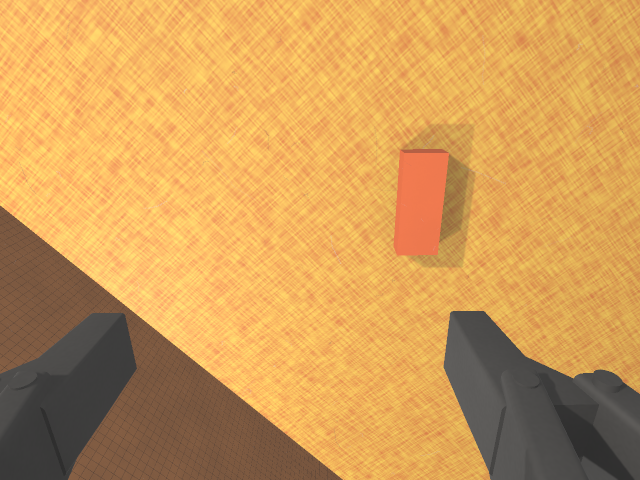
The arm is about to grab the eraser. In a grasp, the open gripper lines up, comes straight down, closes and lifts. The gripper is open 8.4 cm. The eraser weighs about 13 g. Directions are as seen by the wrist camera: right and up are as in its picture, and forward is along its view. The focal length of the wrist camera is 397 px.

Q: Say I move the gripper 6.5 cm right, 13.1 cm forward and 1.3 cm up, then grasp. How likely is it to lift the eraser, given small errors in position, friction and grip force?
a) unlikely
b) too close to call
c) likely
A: b

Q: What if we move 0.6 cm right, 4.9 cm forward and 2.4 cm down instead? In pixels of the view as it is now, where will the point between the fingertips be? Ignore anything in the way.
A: (312, 370)

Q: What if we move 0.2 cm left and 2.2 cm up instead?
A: (281, 259)

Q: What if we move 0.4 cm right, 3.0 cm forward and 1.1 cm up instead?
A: (307, 287)

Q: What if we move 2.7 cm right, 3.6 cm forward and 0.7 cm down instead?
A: (372, 336)

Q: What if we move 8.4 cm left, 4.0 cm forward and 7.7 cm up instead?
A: (66, 104)

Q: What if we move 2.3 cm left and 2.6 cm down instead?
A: (201, 439)

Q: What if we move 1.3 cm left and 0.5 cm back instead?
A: (234, 346)
